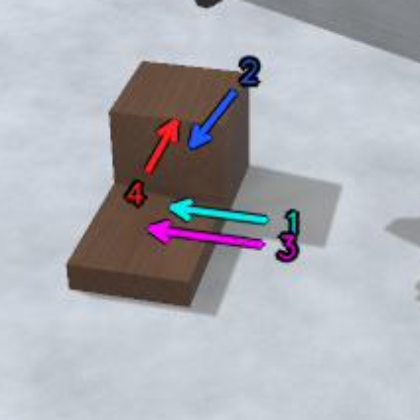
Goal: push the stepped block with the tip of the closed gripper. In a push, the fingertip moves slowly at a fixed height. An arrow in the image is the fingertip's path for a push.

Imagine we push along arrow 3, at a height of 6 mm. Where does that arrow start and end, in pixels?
From (260, 244) to (151, 229)

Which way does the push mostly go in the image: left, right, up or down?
left

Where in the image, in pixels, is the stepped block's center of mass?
(175, 163)

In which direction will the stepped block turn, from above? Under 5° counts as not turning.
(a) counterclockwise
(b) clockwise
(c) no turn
b
